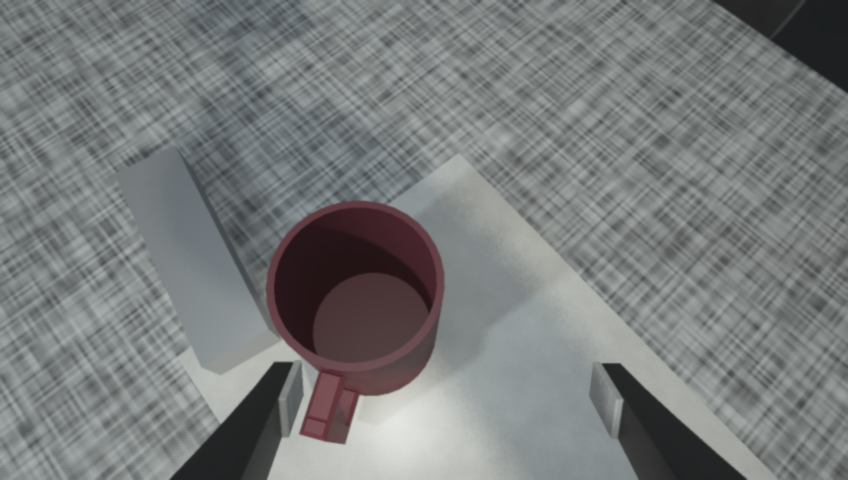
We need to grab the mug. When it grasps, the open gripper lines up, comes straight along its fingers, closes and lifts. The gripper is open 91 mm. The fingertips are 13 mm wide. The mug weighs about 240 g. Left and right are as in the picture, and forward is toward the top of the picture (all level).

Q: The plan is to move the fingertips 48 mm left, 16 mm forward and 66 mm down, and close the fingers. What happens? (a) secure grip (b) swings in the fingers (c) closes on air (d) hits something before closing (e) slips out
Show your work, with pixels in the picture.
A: Open fingertips: (224, 360) and (432, 361)
Their height above the table: 88 mm
Way in: clear.
The fingers overlap it by 14 mm from their tips.
Width at the pads: 21 mm
Once gripped, the pads press on it head-on.
Weight: about 240 g
Center of mass: (363, 323)
The pads can hold that.
Answer: a
